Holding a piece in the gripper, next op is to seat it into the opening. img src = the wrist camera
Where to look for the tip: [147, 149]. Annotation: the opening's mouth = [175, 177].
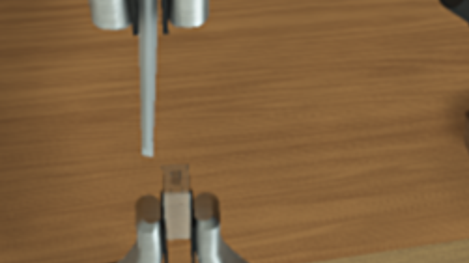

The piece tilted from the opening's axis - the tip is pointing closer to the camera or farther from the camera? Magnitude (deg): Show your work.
If it were straight, the piece would be seen about 31° from end-on
It's seen about 27° from end-on
Its tail end leans 31 - 27 = 4° closer to the camera, so its tip points farther from the camera
Answer: farther, 4 degrees
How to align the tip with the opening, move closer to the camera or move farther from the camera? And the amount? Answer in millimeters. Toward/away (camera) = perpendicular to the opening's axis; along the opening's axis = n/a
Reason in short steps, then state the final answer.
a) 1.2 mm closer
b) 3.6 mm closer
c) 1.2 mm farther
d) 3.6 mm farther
Tip at [147, 149], opening at [175, 177]
Gap along the axis ≈ 19.4 mm
Pushed straight in, it lands at [151, 193]
Its miss has a component of 14.1 px closer to the camera
Scale that way ≈ 3.95 px/mm
Offset = 14.1 / 3.95 = 3.6 mm
Answer: d
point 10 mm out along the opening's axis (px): [174, 155]
